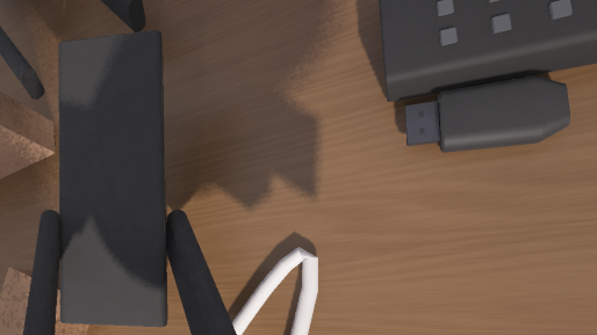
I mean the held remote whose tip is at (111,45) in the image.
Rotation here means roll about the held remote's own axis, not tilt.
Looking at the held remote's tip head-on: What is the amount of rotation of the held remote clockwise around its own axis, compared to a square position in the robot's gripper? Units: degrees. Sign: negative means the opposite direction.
+13
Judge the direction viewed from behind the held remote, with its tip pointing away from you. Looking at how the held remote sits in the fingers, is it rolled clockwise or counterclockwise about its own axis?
counterclockwise
